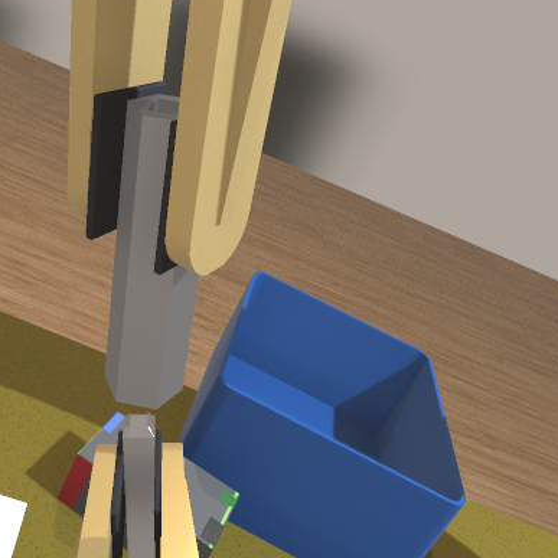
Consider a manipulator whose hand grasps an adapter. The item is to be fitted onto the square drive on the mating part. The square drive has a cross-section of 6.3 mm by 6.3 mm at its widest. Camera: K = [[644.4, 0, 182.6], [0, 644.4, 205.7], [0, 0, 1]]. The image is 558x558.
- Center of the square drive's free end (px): x=138, y=420
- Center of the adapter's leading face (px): x=143, y=383
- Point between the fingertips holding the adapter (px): x=153, y=240
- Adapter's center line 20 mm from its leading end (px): x=154, y=285
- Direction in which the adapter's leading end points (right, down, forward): [-0.12, 0.90, 0.42]
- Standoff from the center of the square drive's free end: 16.6 mm
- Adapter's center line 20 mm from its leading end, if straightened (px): x=139, y=281
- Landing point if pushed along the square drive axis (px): x=145, y=457
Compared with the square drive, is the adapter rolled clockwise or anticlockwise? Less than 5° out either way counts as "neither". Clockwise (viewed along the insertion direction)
Clockwise
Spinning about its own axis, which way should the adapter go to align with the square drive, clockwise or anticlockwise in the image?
It should go anticlockwise.
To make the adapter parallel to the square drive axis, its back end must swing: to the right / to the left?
Left
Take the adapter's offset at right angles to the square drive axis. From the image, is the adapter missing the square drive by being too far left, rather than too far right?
No
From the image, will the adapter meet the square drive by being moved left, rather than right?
Yes
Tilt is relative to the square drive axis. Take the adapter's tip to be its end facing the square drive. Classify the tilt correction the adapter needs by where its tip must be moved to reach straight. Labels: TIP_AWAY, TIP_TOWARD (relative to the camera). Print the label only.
TIP_TOWARD
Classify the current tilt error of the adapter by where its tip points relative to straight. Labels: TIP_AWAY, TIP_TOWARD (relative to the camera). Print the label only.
TIP_AWAY
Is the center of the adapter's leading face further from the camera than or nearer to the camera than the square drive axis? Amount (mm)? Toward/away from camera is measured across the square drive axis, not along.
10.2 mm nearer
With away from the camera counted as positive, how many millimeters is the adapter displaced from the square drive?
-10.2 mm
